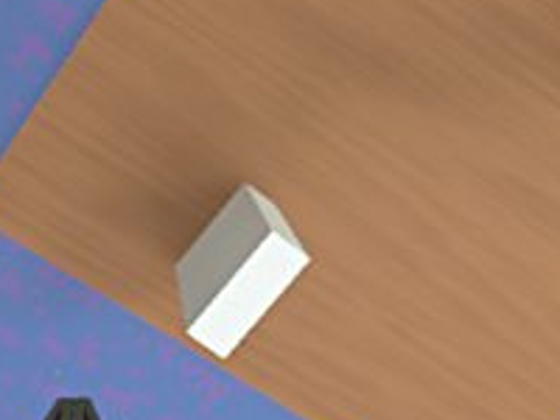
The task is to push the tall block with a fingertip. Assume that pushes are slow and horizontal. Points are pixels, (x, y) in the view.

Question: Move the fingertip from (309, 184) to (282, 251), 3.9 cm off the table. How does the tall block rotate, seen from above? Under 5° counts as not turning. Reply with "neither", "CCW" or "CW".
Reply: CW
